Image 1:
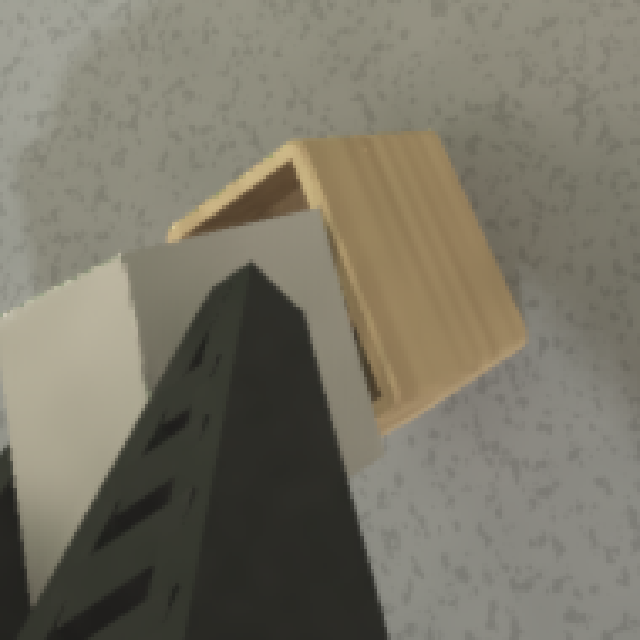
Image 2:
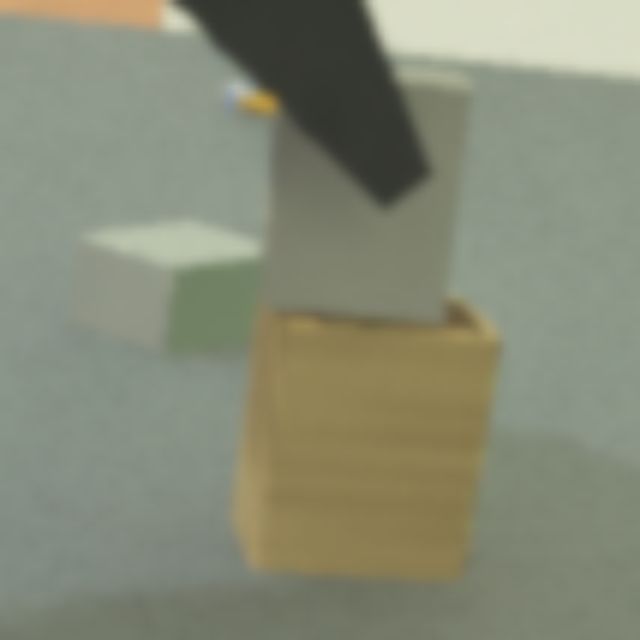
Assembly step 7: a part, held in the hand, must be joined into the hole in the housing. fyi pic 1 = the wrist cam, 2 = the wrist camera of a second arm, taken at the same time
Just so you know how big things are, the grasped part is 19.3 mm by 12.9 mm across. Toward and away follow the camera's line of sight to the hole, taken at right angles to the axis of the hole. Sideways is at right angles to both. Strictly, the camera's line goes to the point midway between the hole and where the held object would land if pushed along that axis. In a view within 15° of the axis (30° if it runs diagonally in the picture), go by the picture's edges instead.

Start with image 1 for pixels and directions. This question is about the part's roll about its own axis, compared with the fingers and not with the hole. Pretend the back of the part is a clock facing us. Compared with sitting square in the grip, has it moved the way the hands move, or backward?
It has moved the way the hands move, 8°.
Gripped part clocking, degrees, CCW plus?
-8°
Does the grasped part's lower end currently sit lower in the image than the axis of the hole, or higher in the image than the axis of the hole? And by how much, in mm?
3.3 mm lower
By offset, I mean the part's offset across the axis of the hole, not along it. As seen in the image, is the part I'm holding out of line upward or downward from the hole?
downward
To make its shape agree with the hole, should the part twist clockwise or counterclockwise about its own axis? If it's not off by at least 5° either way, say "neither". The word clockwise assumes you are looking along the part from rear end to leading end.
counterclockwise
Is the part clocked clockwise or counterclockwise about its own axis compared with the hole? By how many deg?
8° clockwise
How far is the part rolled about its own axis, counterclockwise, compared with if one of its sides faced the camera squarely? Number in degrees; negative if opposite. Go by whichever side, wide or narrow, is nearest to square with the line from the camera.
1
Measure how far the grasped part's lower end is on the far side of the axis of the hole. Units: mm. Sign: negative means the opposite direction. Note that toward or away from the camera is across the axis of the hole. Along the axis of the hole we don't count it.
-1.9
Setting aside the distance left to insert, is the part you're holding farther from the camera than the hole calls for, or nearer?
Nearer
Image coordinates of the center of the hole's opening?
(273, 312)
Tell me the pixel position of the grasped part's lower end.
(293, 351)
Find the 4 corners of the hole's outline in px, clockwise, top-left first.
(177, 239), (291, 158), (381, 396), (253, 482)
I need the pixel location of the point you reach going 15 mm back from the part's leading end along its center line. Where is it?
(173, 400)
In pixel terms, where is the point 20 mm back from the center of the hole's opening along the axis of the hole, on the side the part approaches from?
(112, 360)
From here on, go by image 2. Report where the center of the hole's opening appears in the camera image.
(379, 309)
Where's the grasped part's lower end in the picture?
(348, 303)
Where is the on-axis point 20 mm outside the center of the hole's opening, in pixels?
(406, 121)
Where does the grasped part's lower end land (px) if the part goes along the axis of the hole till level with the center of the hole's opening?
(347, 309)
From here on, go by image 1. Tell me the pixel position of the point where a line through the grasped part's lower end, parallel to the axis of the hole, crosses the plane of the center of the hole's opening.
(297, 349)
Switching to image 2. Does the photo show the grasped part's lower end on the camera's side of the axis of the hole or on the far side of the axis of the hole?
camera's side
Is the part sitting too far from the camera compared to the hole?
No
